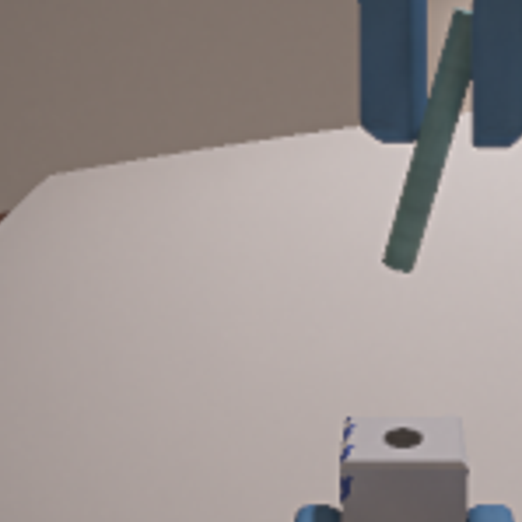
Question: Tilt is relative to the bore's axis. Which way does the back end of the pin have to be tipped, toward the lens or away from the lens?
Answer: Away from the lens
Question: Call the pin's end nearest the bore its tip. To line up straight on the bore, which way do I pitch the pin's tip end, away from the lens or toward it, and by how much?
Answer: Toward the lens, 6°
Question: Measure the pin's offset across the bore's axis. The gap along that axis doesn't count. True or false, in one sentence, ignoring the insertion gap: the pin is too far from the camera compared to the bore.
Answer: True, it is too far from the camera.
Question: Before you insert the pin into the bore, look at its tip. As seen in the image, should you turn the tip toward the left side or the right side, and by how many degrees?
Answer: The right side, 15 degrees
